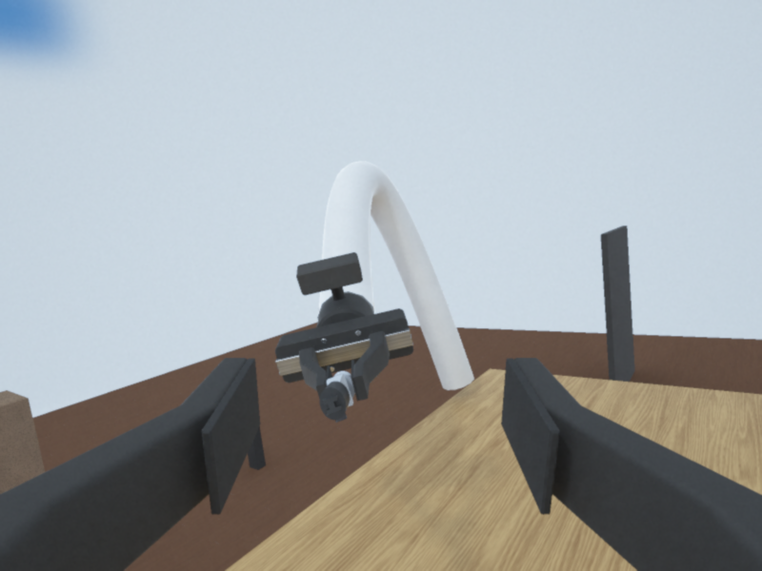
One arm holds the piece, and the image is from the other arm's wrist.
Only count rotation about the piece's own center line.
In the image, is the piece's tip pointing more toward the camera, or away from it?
toward
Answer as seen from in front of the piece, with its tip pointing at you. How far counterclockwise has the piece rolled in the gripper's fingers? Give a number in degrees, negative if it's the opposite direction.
6
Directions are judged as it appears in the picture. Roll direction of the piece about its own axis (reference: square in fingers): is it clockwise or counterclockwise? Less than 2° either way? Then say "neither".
counterclockwise
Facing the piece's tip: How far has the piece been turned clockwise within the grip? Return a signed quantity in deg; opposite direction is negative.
-6
